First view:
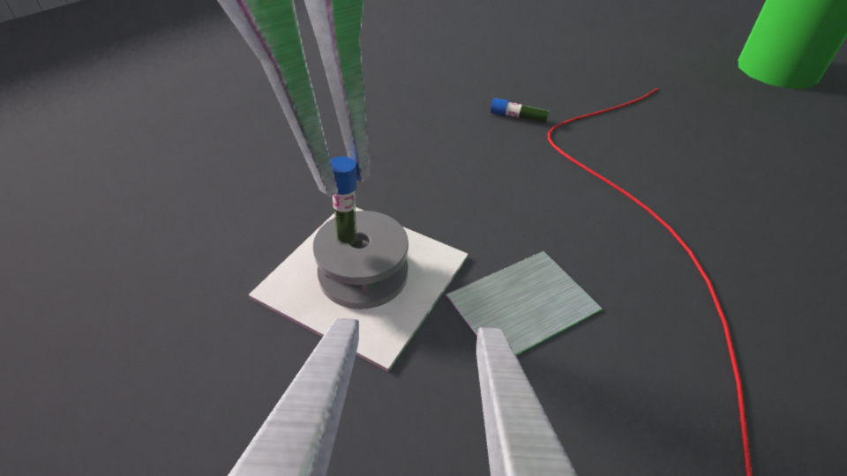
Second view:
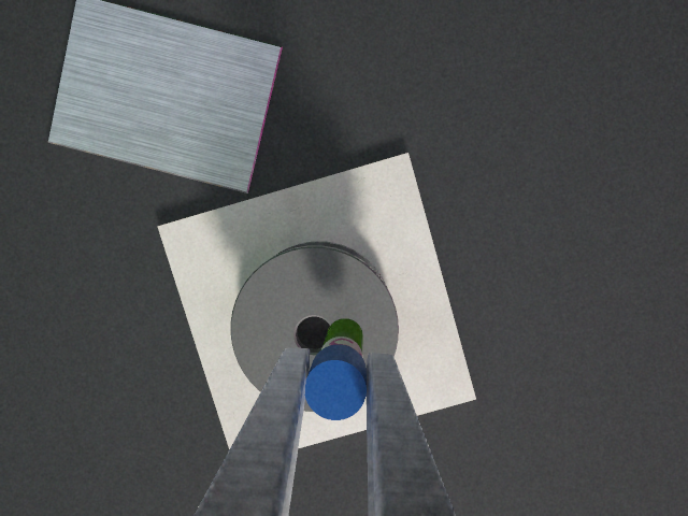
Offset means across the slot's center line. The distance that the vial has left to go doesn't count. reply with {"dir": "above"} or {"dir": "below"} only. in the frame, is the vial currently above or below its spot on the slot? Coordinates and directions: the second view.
{"dir": "above"}
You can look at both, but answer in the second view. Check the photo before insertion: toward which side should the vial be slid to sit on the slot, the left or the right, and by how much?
The left, 9 mm
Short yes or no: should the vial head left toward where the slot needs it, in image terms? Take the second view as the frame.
Yes
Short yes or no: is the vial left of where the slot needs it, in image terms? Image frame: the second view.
No
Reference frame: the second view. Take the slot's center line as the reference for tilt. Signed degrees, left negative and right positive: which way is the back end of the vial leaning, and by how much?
-2°
